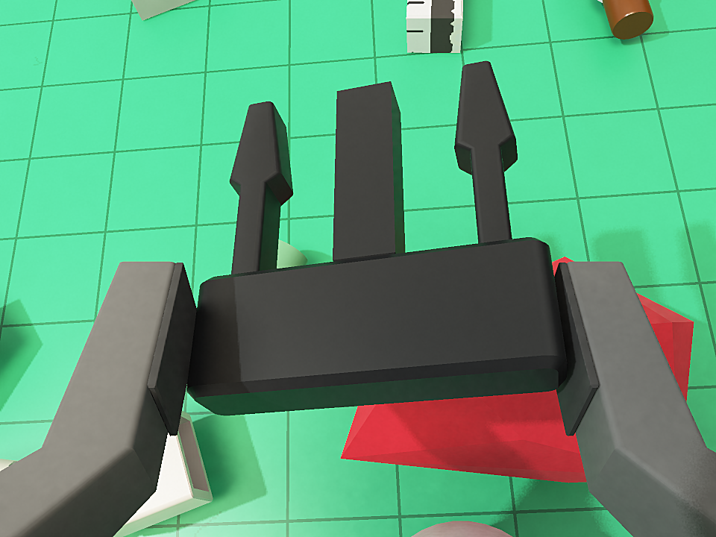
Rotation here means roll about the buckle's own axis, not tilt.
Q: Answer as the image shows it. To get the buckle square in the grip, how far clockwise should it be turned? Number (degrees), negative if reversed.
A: +15
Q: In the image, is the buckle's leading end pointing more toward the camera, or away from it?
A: away
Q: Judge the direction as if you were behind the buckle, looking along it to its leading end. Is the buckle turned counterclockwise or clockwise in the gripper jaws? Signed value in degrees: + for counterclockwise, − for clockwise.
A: +15
